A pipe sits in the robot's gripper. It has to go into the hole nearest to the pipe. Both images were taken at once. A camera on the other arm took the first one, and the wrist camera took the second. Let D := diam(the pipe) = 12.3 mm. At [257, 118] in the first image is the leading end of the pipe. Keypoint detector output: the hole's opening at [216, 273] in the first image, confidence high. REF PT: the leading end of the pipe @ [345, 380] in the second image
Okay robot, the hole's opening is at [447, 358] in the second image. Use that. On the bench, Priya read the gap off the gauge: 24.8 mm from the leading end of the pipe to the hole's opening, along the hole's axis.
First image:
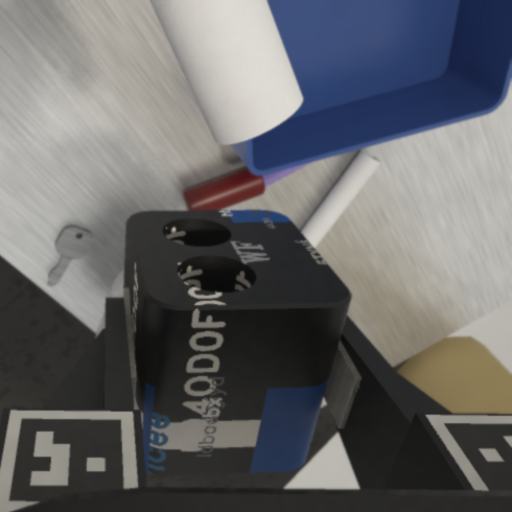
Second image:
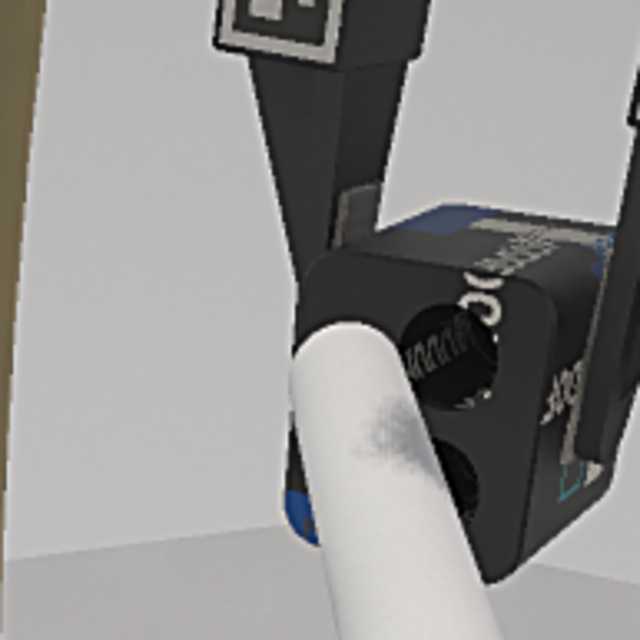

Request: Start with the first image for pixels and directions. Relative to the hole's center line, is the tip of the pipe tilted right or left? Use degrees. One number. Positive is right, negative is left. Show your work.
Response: Tip at [257, 118]
10 mm back along its center line: [227, 47]
If it were straight, that would be at [269, 36]
The difference has a component of 40.4 px left
At about 8.16 px/mm, that's 40.4 / 8.16 = 5.0 mm
Its rear end leans asin(5.0 / 10) = 30° that way, so its tip points right
So: 30
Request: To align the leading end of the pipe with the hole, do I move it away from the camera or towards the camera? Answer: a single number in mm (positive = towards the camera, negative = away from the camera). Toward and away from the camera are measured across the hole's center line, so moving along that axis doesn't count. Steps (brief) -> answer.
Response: The first image: tip at [257, 118], hole at [216, 273]
The second image: tip at [345, 380], hole at [447, 358]
Let g be the gap along the axis, d the offset away from the first image's camera, and s the offset to the right in the first image
s ≈ 2.6 mm
In the first image it looks 21.0 mm out along the axis: 0.89 g + 0.46 d - 0.01 s = 21.0
In the second image it looks -3.3 mm across the axis (down is positive): 0.58 d - 0.81 s = -3.3
Solving: g = 24.7 mm, d = -2.1 mm
So: -2.1
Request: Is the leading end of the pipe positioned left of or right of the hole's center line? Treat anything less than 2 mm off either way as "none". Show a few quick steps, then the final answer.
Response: Tip at [257, 118], hole at [216, 273]
Gap along the axis ≈ 24.8 mm
Pushed straight in, it lands at [232, 281]
Its miss has a component of 16.5 px right
Scale that way ≈ 6.45 px/mm
Offset = 16.5 / 6.45 = 2.6 mm
So: Right
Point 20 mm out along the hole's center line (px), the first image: [233, 148]
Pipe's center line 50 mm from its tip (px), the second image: [399, 570]
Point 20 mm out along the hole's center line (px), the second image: [376, 397]
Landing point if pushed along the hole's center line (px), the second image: [435, 332]
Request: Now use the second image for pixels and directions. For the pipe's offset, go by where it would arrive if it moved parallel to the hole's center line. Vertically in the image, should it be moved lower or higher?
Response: Lower
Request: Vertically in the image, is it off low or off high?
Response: High
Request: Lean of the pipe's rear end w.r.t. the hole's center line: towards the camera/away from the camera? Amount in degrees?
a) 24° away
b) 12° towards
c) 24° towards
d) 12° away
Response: c
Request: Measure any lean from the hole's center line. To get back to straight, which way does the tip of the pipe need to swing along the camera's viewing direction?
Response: Toward the camera
